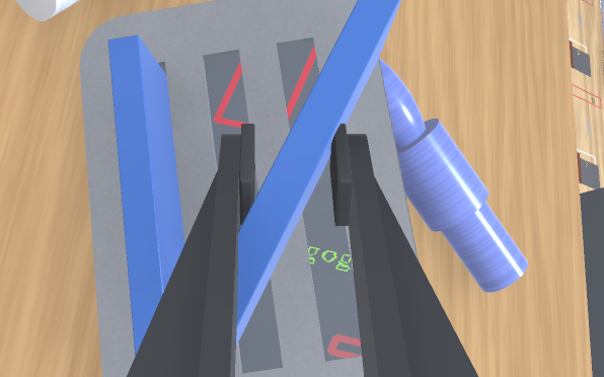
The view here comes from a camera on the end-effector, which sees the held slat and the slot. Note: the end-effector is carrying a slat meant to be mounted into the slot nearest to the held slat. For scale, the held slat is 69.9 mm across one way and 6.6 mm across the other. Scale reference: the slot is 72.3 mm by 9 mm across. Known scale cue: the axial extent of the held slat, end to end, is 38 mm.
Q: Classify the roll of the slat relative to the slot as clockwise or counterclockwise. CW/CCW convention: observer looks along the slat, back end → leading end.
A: Clockwise

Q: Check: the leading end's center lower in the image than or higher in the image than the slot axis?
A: Lower

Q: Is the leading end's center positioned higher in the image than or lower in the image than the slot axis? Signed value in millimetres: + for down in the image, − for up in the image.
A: 3.0

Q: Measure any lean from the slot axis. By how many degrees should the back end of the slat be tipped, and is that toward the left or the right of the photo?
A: 5.1°, toward the left.

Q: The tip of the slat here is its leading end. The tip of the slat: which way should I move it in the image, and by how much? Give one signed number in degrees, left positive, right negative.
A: -5.1°

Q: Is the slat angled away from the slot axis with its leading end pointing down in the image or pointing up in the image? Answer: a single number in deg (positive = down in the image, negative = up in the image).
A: 1.3

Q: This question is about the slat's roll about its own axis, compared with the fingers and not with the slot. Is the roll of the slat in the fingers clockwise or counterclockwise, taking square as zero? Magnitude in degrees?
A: 27.0° clockwise
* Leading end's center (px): (294, 193)
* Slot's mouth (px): (318, 189)
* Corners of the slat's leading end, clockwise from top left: (351, 46), (378, 59), (229, 359), (199, 343)
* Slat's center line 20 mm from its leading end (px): (297, 174)
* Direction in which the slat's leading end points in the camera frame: [0.00, 0.32, 0.95]
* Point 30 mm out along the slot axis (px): (314, 164)
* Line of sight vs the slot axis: 9.1°
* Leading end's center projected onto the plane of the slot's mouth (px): (297, 203)
